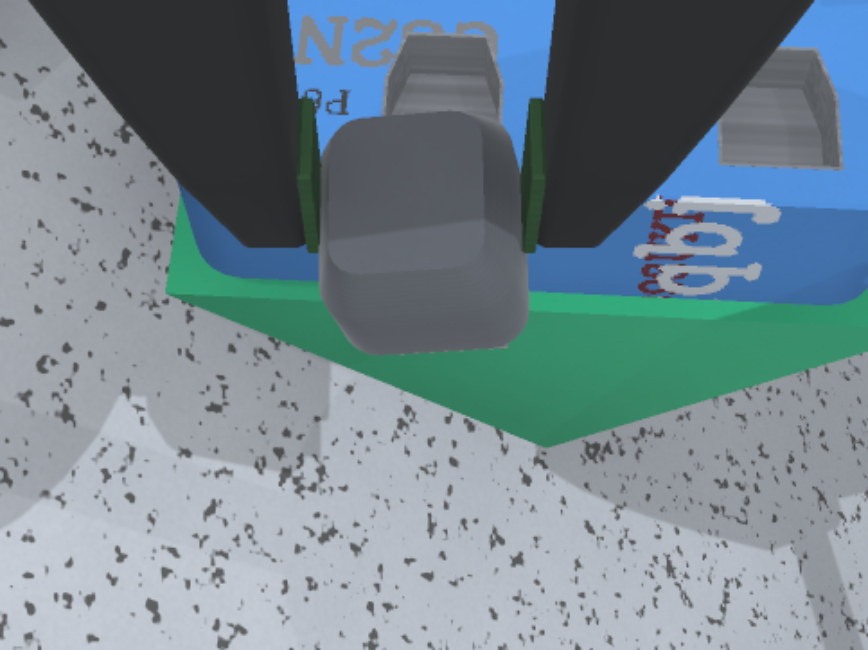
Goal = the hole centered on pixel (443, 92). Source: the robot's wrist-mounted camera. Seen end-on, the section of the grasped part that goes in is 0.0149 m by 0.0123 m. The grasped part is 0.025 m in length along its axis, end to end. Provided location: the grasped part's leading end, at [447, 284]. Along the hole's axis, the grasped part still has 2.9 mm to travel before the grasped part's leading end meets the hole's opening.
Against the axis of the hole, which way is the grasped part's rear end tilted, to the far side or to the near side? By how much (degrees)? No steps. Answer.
6 deg to the near side
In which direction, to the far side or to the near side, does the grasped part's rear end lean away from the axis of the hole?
near side
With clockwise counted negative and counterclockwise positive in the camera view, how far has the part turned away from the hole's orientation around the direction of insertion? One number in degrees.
+4°
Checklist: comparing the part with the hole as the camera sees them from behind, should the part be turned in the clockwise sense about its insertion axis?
Yes
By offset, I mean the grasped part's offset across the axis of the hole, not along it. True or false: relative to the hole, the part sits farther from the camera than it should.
False
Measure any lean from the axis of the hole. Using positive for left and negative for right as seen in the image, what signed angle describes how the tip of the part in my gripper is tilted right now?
-8°
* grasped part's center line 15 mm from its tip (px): [423, 232]
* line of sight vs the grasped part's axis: 22 deg
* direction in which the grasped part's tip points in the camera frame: [0.17, 0.39, 0.91]
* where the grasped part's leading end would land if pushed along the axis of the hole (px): [447, 296]
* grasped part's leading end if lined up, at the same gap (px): [443, 78]
